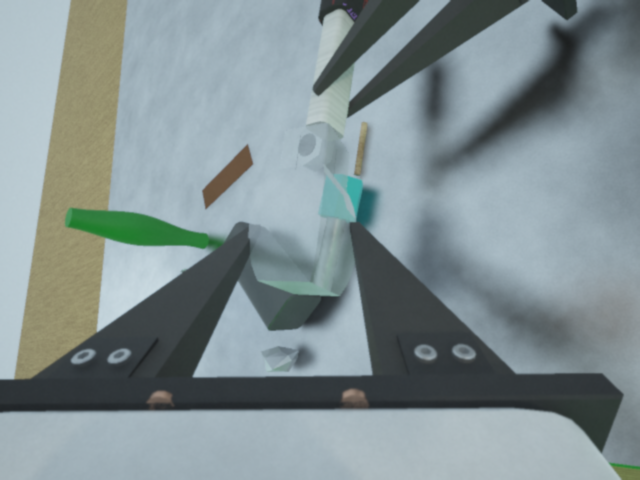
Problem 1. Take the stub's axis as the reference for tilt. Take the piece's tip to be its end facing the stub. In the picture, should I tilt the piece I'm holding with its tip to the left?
No
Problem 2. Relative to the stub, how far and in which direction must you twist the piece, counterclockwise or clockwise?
Twist it 15° counterclockwise.
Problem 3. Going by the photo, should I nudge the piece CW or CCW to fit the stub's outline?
Nudge it 15° CCW.
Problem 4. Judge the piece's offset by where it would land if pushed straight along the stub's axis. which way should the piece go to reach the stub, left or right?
right
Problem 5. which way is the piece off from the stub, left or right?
left
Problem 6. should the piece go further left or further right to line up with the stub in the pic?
further right
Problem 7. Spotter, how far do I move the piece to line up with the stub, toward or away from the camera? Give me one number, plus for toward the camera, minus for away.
-5.2 mm
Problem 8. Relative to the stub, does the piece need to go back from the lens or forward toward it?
Back from the lens, 5.2 mm.
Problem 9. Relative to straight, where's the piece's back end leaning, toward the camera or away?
It's leaning toward the camera.
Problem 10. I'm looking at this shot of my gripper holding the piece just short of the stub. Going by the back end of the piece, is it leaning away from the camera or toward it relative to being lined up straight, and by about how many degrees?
Toward the camera, 8°
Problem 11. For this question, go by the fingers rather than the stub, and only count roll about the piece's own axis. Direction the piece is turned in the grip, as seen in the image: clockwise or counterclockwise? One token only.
counterclockwise
